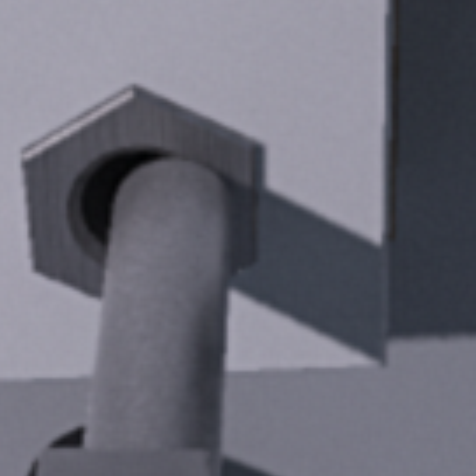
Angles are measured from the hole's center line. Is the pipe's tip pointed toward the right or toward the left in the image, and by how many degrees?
Toward the right, 2°

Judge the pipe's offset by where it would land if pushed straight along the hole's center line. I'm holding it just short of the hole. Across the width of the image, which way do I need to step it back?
To the left.
